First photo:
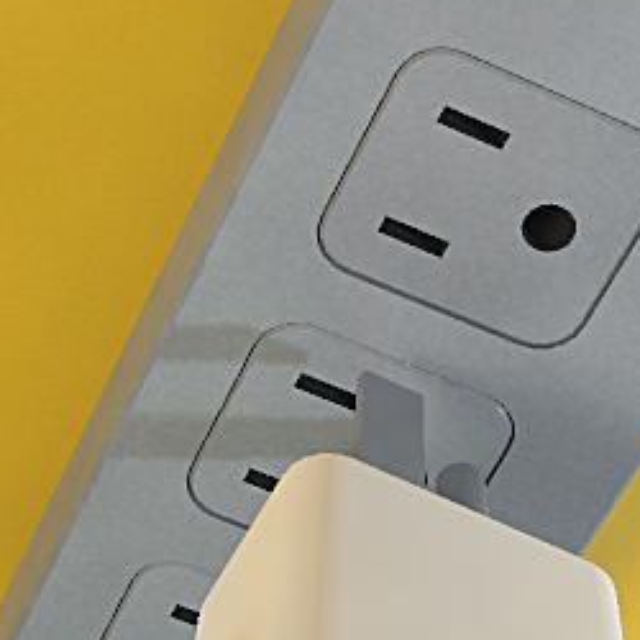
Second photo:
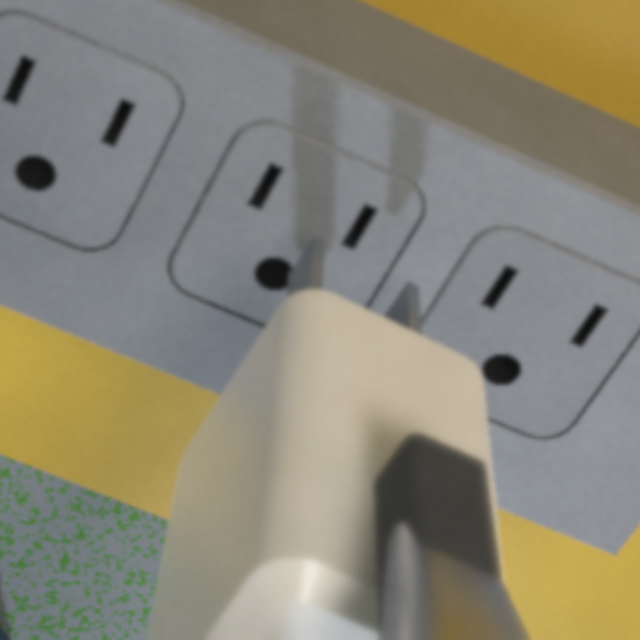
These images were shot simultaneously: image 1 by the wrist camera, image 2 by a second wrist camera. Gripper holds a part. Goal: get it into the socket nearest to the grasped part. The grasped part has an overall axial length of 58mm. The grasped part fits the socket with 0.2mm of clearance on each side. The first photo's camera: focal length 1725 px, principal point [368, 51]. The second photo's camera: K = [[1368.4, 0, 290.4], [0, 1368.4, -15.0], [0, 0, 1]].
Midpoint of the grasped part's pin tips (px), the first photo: [406, 455]
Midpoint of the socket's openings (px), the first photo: [348, 458]
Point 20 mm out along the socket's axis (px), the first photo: [341, 596]
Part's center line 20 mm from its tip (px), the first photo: [405, 602]
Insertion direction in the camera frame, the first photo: [0.02, -0.40, 0.91]
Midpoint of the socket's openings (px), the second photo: [294, 238]
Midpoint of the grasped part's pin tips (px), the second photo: [333, 308]
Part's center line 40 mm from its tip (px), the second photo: [320, 568]
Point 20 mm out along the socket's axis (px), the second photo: [286, 341]
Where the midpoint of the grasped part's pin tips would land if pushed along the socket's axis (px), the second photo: [334, 278]
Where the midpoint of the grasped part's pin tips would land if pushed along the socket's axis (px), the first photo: [407, 417]
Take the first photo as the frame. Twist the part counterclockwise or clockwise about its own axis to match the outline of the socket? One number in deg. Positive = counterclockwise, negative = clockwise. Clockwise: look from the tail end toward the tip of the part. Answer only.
3
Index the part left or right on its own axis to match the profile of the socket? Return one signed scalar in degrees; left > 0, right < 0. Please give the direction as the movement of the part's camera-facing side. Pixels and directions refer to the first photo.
3
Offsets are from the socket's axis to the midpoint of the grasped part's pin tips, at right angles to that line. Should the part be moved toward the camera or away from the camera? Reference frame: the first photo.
away from the camera
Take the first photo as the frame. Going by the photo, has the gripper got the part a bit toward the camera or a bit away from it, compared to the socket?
A bit toward the camera, 5.2 mm.
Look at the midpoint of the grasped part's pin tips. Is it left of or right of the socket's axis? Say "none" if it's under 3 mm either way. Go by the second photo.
Right
